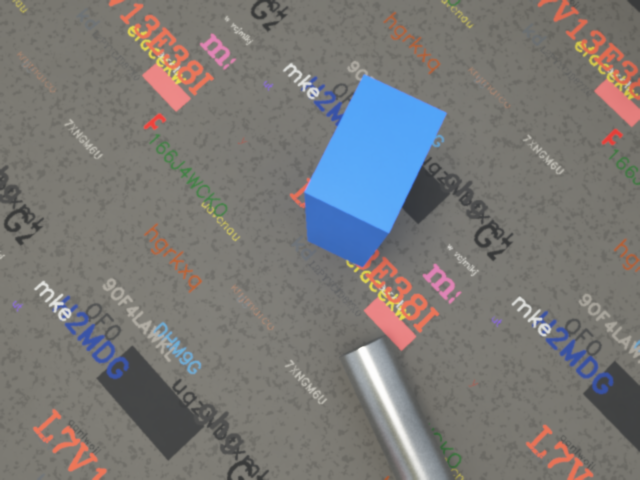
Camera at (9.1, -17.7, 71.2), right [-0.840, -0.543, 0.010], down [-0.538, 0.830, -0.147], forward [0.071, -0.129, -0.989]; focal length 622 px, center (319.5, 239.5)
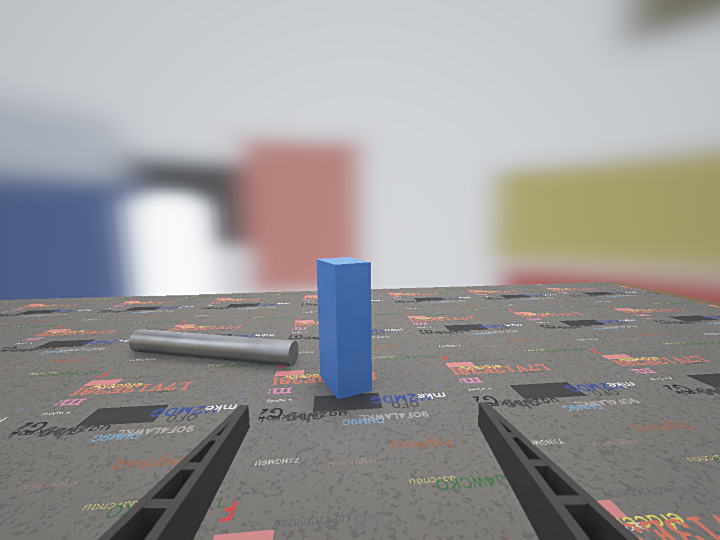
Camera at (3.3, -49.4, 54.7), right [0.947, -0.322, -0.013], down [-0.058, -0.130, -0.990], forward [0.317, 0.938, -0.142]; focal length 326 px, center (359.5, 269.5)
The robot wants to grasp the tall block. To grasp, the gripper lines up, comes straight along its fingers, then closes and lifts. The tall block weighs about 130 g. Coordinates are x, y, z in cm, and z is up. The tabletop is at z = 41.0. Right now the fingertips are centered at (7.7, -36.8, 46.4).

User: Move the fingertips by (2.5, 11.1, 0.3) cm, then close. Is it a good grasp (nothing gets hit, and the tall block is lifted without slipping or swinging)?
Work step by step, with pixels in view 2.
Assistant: Open fingertips: (282, 327) and (411, 326)
Their height above the table: 5.7 cm
Way in: clear.
The fingers overlap it by 0.7 cm from their tips.
They meet a corner or a slope.
That's too steep for friction to hold.
Answer: No

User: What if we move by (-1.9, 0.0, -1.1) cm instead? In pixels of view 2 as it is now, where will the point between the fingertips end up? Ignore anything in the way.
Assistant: (322, 448)

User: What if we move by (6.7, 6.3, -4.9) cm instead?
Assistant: (423, 412)

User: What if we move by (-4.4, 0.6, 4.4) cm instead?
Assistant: (253, 325)

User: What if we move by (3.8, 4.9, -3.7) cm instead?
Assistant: (394, 414)

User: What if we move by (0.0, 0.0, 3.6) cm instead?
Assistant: (362, 335)

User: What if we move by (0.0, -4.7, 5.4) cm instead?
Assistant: (417, 328)

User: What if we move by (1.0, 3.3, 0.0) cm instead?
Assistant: (360, 377)

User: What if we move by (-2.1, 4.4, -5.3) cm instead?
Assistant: (304, 465)
